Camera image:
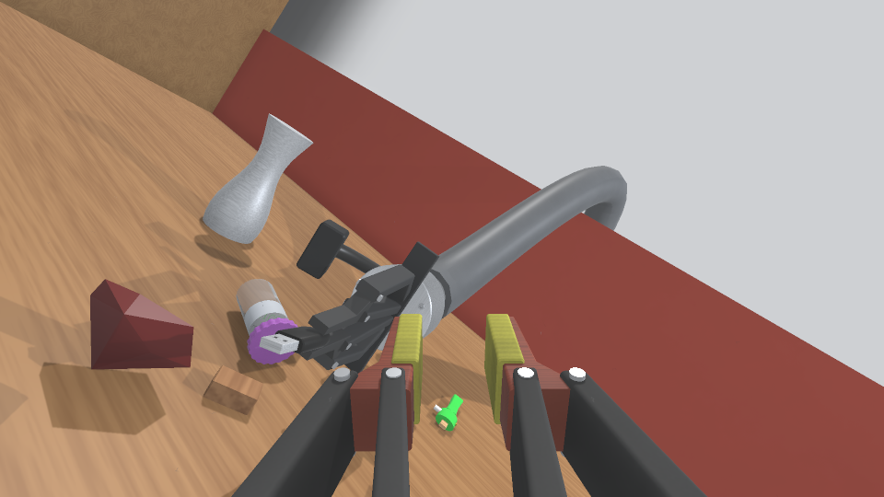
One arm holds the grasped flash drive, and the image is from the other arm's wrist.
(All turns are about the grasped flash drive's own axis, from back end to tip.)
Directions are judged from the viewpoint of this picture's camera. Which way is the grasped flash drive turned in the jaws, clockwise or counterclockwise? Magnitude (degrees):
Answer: 21° counterclockwise
